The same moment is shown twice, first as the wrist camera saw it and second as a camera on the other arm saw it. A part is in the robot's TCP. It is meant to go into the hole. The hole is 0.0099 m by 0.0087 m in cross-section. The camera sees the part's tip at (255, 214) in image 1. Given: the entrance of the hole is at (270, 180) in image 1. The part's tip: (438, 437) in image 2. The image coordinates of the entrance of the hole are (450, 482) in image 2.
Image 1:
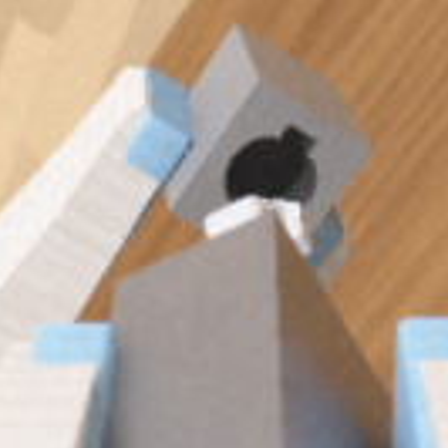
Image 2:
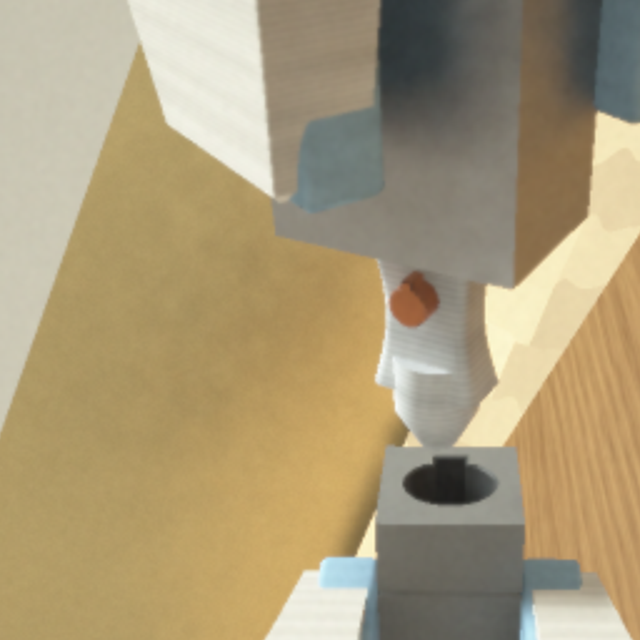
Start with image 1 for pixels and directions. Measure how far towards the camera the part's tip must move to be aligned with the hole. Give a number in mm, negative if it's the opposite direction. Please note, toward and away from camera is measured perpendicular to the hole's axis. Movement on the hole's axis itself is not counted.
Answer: 0.5
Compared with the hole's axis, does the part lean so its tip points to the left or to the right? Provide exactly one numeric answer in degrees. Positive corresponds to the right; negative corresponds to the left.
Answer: 8
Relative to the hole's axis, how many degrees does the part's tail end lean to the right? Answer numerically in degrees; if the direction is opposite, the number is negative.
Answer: -8
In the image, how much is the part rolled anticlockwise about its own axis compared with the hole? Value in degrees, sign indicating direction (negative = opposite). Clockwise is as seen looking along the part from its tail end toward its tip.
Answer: -28
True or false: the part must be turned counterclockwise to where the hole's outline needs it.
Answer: True
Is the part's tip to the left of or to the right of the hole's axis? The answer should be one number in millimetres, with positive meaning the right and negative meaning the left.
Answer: -2.4
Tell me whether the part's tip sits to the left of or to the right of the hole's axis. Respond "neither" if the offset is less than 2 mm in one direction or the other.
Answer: Left
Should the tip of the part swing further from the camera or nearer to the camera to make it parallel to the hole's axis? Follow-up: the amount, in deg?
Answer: 6° further
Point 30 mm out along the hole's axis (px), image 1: (318, 314)
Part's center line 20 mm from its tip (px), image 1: (256, 337)
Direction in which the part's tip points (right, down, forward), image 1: [0.03, -0.49, 0.87]
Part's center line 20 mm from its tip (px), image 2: (433, 230)
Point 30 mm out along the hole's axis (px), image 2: (450, 156)
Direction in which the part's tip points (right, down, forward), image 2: [0.02, 0.78, 0.62]
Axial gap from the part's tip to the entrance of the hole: 5.8 mm
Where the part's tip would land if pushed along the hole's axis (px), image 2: (438, 493)
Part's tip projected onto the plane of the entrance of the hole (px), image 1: (248, 193)
